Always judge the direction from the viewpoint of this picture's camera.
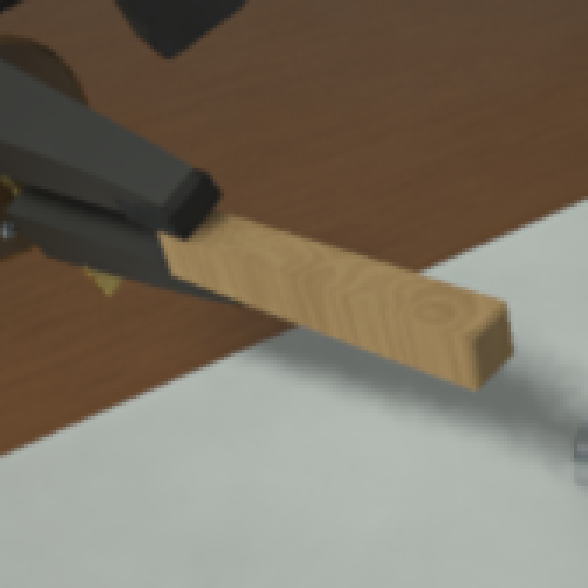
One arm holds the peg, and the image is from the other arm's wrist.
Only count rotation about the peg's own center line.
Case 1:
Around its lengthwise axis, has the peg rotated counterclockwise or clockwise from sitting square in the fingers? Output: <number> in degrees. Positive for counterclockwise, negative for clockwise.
-21
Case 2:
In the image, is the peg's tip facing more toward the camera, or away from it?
toward
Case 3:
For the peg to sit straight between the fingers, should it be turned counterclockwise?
yes
